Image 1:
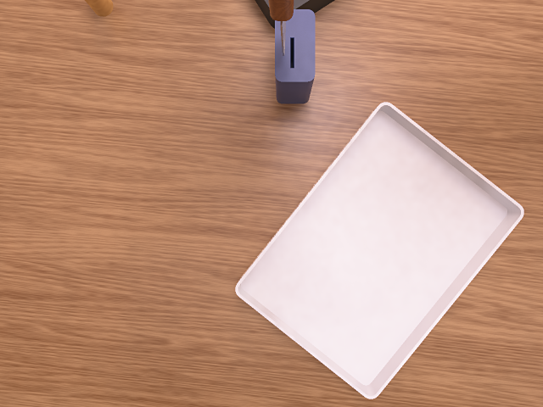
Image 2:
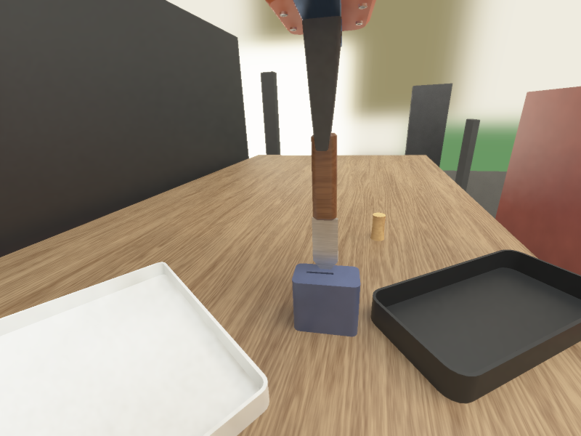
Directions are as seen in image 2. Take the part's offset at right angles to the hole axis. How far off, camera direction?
5.5 mm too far from the camera.
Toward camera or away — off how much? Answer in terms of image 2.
5.5 mm away from the camera.
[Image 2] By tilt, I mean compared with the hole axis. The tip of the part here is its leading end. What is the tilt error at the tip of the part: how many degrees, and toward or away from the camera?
2° toward the camera
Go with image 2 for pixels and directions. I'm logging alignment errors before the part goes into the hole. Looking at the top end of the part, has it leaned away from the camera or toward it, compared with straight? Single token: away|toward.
away
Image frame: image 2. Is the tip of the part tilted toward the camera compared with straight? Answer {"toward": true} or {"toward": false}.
{"toward": true}
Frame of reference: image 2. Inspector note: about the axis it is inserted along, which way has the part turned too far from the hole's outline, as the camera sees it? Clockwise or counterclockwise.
clockwise
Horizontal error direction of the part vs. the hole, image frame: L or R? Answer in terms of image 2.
R
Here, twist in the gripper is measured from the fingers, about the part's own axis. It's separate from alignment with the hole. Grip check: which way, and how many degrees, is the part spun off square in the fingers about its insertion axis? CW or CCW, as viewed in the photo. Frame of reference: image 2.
CW 3°
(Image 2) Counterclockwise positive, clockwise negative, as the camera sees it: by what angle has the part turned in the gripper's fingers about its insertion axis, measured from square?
-3°
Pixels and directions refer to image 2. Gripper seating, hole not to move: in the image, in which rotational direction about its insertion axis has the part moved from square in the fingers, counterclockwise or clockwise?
Clockwise
